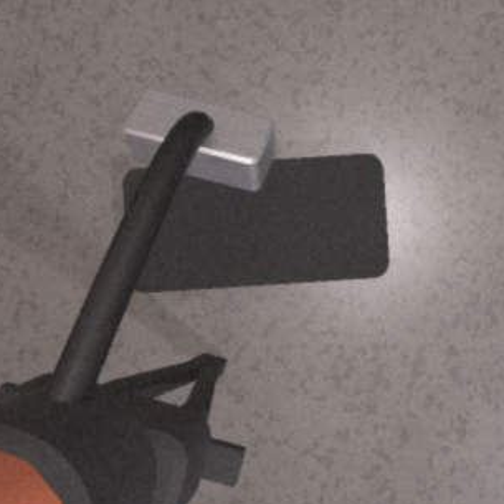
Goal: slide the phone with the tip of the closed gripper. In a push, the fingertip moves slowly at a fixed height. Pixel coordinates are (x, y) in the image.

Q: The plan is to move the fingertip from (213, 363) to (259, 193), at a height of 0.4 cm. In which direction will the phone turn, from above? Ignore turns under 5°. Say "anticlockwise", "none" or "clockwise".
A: clockwise
